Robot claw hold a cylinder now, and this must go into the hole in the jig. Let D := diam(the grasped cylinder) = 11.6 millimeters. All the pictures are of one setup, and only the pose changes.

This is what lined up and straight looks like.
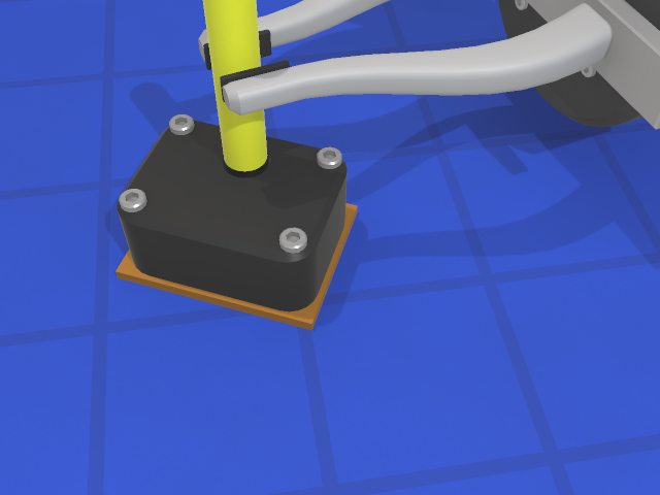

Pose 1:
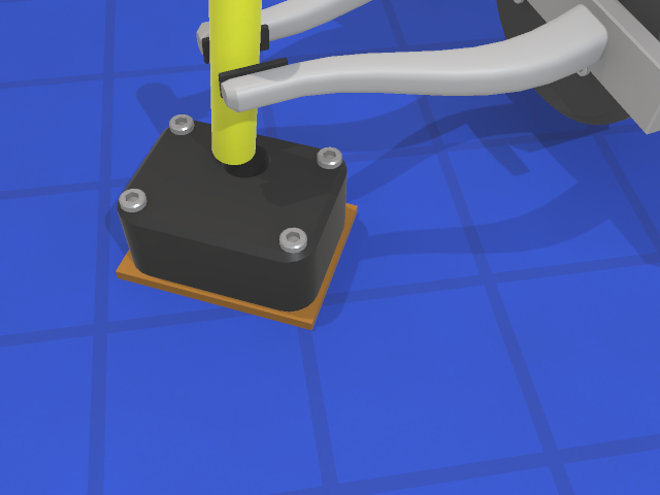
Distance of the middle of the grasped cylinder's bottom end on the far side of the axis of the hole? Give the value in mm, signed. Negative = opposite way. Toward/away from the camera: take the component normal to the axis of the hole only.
3
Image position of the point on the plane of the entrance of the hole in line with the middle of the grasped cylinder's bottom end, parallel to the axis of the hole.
(233, 154)

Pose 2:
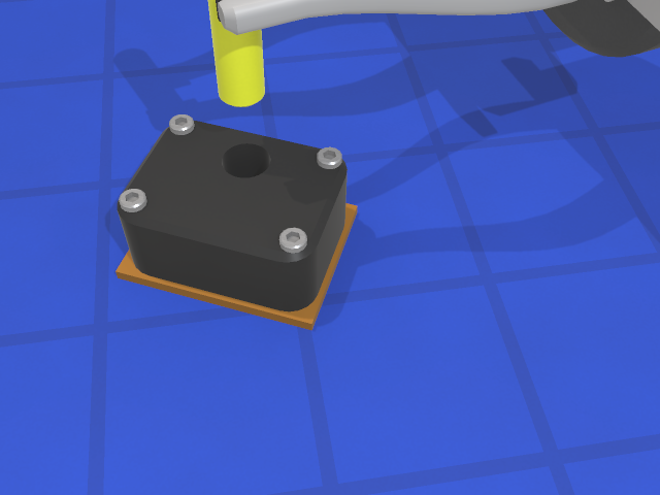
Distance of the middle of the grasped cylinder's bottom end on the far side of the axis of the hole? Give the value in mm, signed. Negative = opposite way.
3
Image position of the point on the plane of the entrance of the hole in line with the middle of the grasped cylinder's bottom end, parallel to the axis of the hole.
(247, 153)

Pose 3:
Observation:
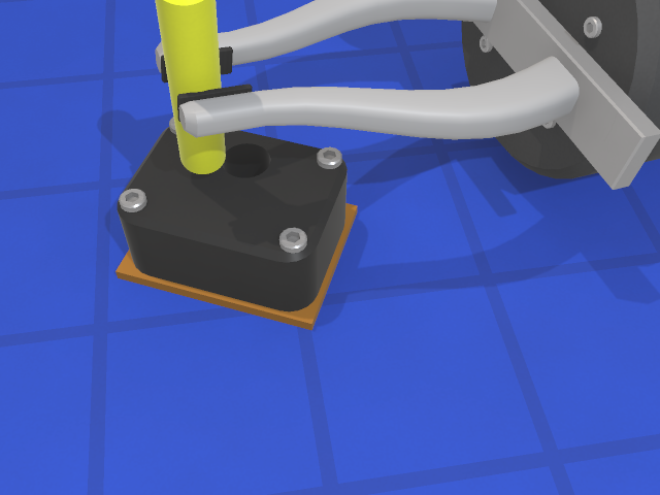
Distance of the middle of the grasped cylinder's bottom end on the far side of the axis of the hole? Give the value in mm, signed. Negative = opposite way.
-3
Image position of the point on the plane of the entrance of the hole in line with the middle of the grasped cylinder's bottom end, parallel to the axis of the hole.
(205, 173)

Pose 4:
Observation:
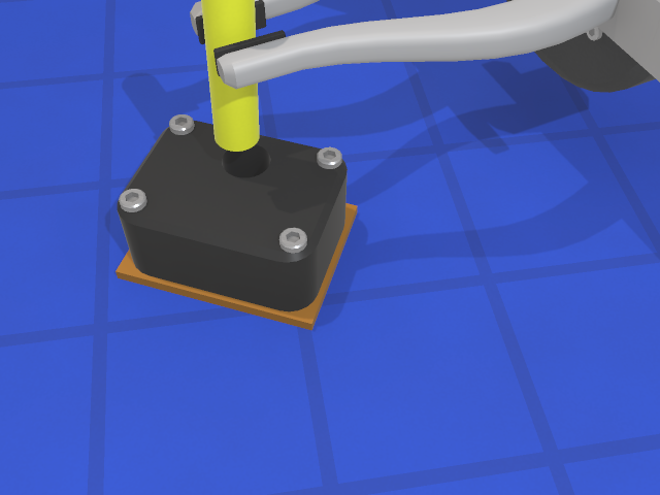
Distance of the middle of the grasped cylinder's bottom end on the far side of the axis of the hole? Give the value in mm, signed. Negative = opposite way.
0
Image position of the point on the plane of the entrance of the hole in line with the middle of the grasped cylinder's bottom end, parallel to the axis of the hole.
(239, 162)
